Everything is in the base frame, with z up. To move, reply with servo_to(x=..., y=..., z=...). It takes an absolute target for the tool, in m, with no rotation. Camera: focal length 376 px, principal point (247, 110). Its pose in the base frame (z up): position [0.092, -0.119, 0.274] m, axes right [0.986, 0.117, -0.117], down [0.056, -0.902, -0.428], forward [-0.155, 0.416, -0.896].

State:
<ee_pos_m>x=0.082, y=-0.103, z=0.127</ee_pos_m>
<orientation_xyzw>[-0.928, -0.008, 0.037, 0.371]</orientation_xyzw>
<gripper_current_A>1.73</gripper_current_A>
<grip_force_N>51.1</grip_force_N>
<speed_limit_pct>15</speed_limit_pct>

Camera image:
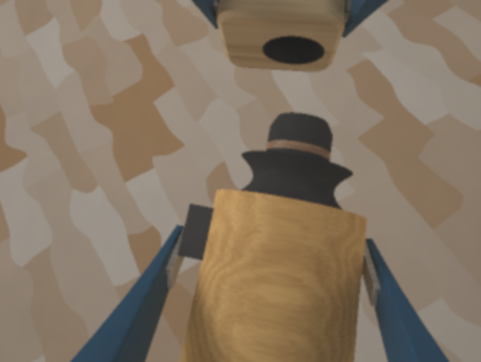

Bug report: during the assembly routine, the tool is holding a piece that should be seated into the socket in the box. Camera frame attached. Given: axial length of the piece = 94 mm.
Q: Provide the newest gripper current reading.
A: 1.73 A

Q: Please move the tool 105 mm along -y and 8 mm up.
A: servo_to(x=0.082, y=-0.208, z=0.135)
